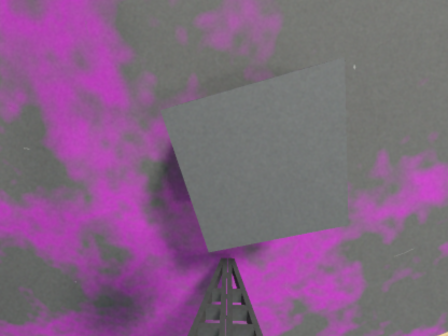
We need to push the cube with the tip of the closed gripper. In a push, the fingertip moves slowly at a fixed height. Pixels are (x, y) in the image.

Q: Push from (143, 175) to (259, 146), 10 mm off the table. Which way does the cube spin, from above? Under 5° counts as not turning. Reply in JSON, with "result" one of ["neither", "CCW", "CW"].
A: {"result": "neither"}
